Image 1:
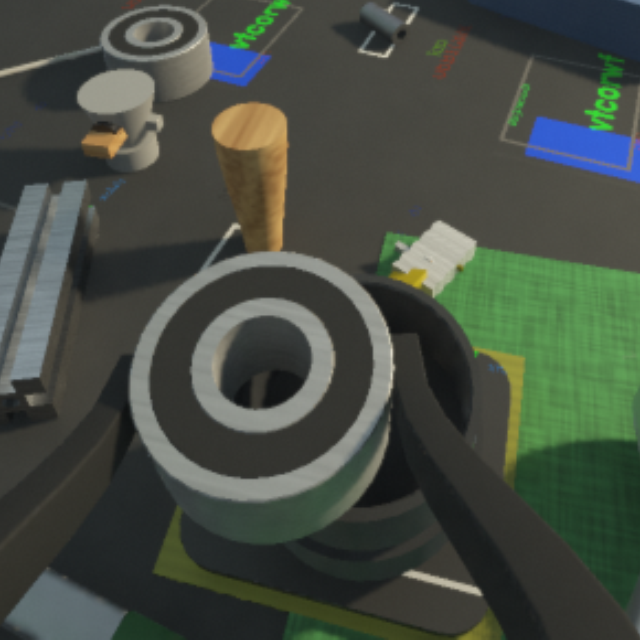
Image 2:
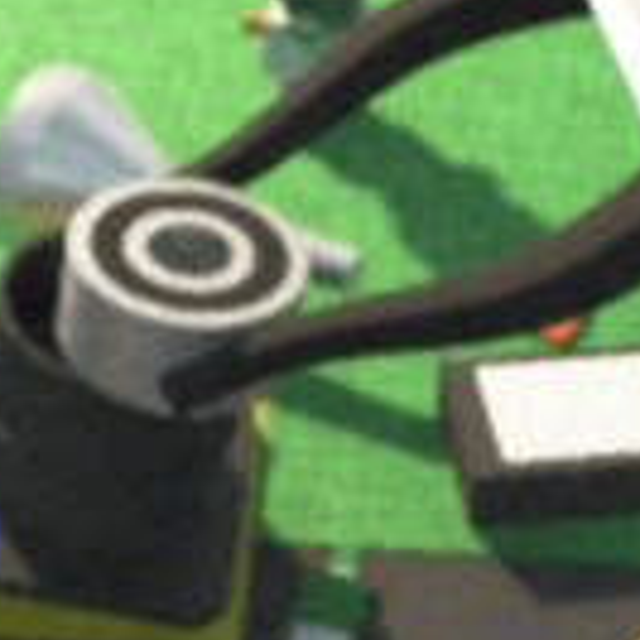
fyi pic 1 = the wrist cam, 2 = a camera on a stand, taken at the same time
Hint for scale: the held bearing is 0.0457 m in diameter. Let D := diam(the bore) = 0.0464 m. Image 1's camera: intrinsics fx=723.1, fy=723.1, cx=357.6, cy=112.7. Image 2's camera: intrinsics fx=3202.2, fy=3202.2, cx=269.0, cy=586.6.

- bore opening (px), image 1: [357, 383]
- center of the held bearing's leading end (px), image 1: [273, 412]
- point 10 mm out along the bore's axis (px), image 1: [355, 363]
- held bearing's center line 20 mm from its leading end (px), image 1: [263, 364]
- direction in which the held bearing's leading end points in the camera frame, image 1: [0.01, 0.71, 0.70]
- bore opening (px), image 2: [122, 304]
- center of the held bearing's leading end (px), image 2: [175, 339]
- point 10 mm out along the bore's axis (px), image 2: [130, 265]
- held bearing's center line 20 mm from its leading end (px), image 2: [188, 257]
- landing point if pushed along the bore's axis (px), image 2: [171, 360]
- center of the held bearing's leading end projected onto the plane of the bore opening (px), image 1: [276, 422]
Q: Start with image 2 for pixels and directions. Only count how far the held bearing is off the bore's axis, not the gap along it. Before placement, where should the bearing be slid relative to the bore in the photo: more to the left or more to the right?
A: It should be slid more to the left.
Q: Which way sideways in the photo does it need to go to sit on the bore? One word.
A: left
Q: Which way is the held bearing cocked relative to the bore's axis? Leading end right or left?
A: right
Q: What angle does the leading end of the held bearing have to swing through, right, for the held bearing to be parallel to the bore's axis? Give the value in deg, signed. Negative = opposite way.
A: -3
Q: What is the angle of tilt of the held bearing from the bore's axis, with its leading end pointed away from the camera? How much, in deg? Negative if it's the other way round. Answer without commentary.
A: -1
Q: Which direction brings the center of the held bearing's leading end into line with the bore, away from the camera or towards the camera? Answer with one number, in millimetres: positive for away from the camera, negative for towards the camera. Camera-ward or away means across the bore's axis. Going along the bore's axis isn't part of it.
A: 13.7
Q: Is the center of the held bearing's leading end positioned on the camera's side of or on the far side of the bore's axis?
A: camera's side
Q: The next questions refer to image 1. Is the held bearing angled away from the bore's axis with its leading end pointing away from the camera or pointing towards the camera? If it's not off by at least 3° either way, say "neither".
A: neither
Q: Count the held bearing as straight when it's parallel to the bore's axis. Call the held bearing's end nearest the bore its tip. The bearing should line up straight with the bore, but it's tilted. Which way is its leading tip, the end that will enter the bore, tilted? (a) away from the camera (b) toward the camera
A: b
